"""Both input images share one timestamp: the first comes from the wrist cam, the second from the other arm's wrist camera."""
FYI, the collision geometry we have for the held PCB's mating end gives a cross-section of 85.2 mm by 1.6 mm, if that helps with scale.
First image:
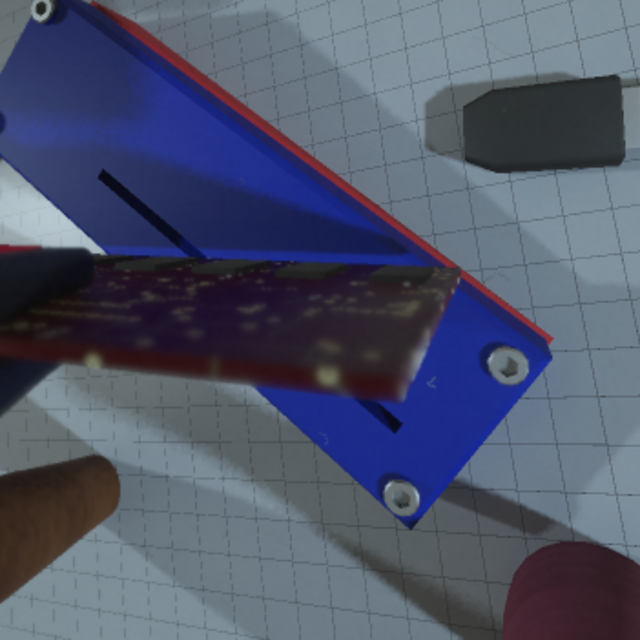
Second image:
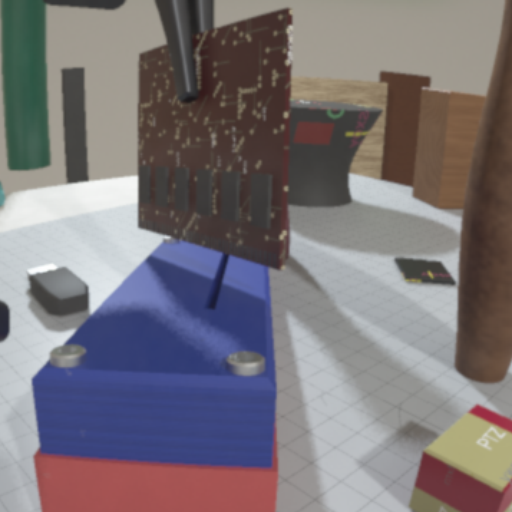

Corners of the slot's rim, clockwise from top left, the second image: [224, 247], [231, 247], [215, 308], [204, 307]
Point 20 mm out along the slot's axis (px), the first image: [183, 303]
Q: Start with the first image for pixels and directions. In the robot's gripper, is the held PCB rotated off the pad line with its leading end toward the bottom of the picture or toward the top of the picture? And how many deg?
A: Down, 1 degree
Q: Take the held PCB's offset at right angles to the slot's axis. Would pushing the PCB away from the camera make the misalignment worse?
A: No
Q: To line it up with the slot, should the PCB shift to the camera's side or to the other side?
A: the other side
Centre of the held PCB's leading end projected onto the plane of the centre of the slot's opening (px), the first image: [254, 259]
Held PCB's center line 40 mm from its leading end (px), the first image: [97, 292]
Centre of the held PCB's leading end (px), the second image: [196, 244]
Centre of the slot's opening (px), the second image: [221, 270]
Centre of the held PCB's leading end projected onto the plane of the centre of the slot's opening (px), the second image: [196, 269]
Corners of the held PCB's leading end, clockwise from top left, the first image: [70, 252], [449, 266], [449, 276], [69, 259]
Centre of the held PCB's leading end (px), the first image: [237, 262]
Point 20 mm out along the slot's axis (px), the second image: [222, 206]
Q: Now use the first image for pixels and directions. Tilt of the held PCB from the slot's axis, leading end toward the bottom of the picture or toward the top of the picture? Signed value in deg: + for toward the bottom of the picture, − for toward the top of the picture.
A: 0
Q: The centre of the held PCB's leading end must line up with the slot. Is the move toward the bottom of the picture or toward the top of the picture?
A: Down
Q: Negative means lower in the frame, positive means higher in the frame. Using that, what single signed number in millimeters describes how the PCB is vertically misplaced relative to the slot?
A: +4.9 mm
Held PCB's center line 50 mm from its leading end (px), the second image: [198, 81]
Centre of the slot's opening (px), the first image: [234, 288]
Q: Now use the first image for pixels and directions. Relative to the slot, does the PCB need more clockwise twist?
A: Yes.
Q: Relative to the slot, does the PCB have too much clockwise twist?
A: No.
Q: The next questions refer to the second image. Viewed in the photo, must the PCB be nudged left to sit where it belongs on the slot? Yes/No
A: No
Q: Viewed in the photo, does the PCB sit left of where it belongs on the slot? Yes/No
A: Yes
